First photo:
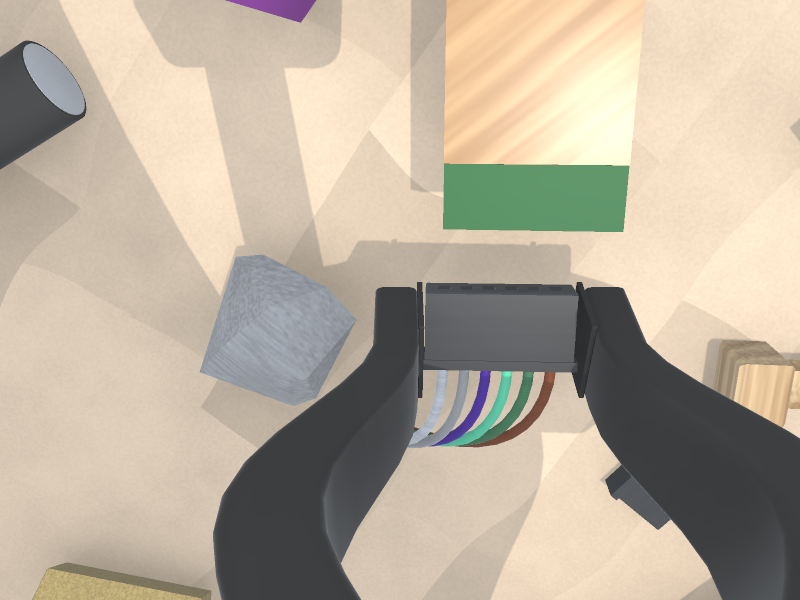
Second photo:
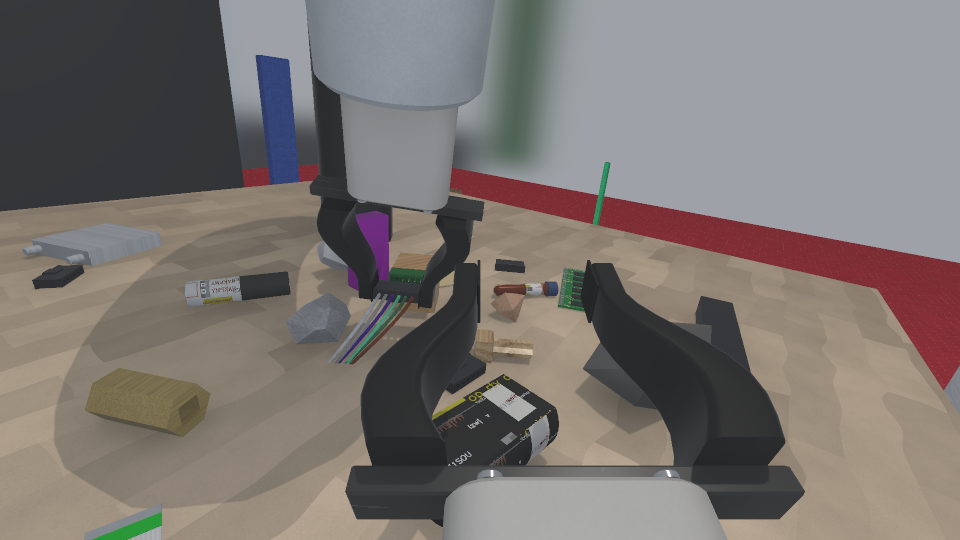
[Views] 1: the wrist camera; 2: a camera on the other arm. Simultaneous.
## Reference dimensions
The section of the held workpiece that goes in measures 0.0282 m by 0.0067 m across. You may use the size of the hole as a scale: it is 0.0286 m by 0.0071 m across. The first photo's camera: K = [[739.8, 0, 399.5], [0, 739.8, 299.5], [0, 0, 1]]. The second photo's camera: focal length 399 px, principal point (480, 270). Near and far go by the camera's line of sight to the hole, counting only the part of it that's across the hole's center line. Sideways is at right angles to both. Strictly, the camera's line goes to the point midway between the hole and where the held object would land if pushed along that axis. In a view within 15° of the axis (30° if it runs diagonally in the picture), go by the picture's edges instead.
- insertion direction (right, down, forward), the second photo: [0.01, -0.37, 0.93]
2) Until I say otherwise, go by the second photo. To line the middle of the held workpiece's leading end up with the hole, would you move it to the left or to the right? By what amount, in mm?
right, 5 mm
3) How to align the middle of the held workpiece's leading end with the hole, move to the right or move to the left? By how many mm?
right, 5 mm
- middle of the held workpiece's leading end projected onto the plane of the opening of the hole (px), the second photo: (403, 279)
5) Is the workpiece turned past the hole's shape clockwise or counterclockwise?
clockwise
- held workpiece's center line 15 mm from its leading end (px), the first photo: (497, 361)
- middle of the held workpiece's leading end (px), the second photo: (400, 286)
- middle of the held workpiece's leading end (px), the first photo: (500, 288)
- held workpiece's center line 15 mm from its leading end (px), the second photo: (395, 295)
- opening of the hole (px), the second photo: (411, 282)
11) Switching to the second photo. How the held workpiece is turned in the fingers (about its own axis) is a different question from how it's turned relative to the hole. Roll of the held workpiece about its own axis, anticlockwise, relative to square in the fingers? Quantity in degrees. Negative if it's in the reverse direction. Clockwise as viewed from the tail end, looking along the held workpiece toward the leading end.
3
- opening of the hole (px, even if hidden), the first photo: (529, 224)
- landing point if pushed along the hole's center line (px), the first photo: (502, 226)
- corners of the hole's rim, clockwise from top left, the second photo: (390, 276), (431, 279), (431, 288), (390, 285)
